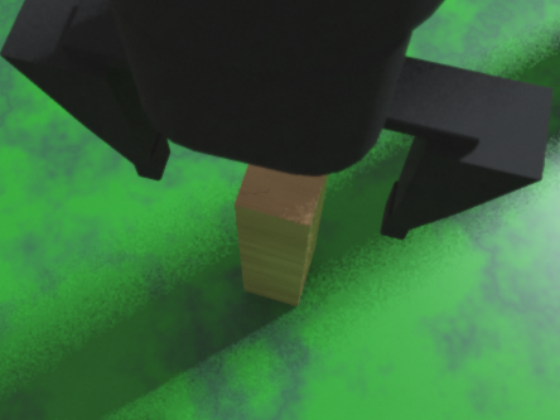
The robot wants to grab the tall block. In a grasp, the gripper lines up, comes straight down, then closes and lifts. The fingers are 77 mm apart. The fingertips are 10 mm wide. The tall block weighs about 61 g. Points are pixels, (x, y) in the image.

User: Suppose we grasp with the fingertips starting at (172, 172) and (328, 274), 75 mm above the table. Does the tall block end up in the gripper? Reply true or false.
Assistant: true
